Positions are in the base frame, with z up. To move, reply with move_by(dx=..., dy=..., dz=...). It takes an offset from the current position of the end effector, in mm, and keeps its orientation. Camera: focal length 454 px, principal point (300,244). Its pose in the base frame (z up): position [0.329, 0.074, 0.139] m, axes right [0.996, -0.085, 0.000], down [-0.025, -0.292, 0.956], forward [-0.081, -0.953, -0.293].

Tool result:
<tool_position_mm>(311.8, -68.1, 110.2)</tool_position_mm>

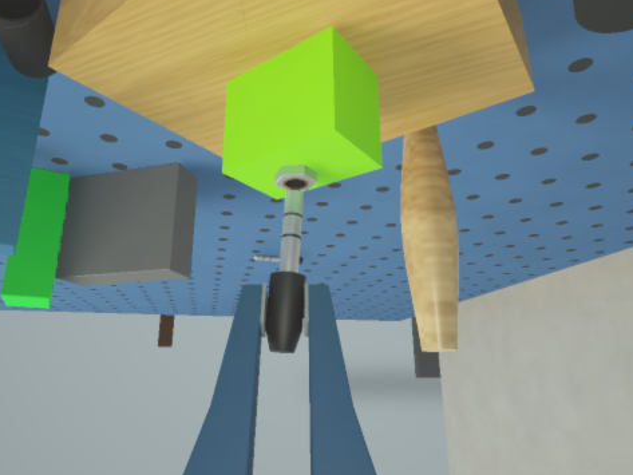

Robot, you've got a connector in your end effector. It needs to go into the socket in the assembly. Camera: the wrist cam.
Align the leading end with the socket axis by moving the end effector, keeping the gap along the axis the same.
move_by(dx=0.5, dy=3.2, dz=0.0)
